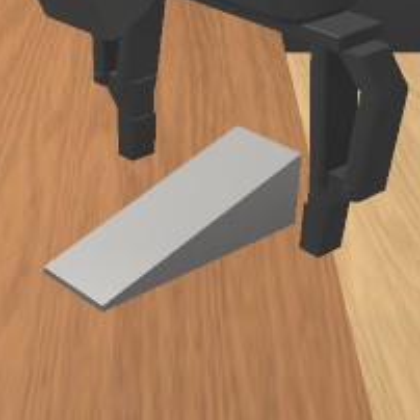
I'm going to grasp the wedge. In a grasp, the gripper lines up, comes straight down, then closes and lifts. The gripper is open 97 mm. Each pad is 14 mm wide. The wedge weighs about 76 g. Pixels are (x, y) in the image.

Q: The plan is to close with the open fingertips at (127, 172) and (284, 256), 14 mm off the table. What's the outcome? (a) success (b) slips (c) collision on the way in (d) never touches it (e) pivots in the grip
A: a
